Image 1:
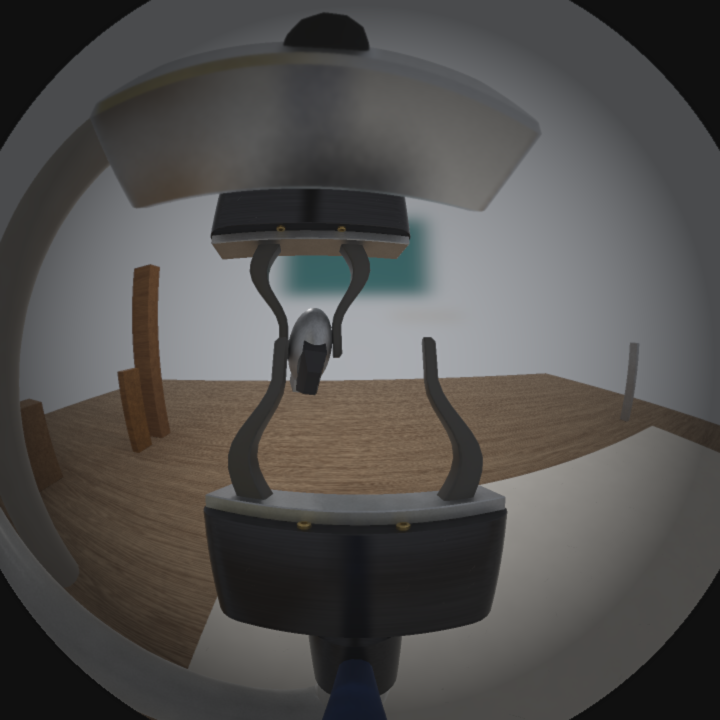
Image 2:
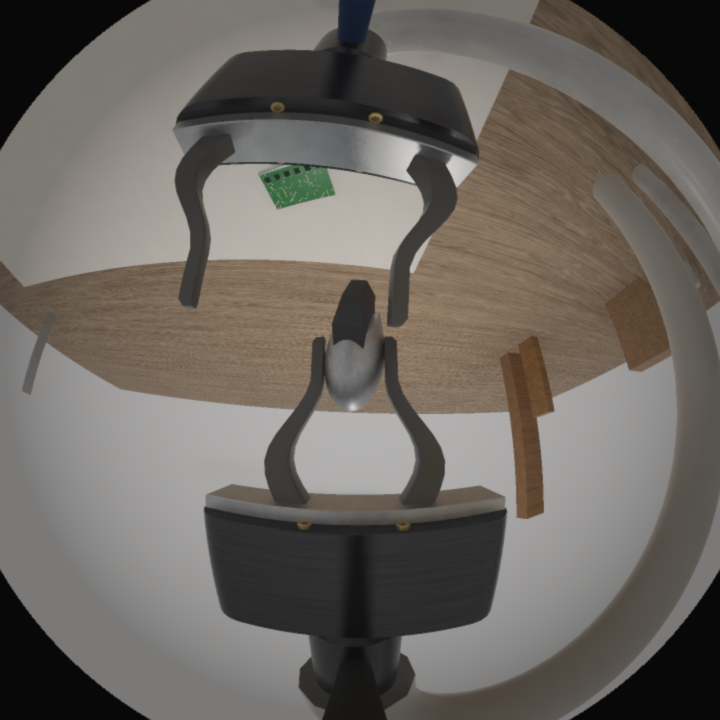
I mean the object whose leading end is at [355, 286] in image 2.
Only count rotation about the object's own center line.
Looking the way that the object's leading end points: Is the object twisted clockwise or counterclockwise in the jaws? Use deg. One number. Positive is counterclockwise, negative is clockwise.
12
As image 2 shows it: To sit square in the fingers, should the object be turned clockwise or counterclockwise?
Counterclockwise
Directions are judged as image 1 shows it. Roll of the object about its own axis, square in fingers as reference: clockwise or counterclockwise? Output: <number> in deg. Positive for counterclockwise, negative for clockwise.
-12
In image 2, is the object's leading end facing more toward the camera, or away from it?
Toward
